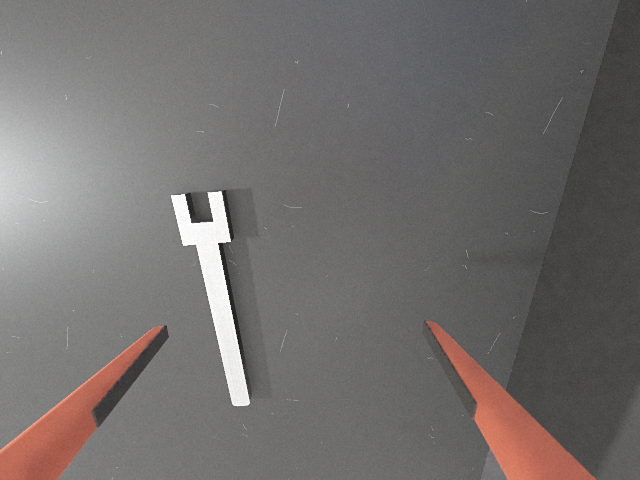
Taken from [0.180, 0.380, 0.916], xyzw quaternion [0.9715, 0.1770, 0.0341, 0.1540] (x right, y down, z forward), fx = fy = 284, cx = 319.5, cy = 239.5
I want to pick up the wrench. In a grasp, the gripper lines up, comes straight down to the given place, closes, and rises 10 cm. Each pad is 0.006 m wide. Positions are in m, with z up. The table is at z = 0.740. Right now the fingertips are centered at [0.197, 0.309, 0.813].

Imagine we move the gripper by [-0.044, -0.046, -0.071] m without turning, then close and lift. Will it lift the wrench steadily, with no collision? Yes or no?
Yes

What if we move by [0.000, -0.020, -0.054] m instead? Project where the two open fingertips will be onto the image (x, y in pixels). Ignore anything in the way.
[204, 303] and [376, 300]

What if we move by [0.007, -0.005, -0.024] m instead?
[202, 313] and [412, 310]

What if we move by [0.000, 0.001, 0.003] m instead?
[165, 333] and [425, 329]

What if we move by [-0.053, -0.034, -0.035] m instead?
[90, 313] and [286, 309]

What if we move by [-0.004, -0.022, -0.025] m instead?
[176, 332] and [381, 328]

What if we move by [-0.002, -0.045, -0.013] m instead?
[159, 385] and [370, 381]
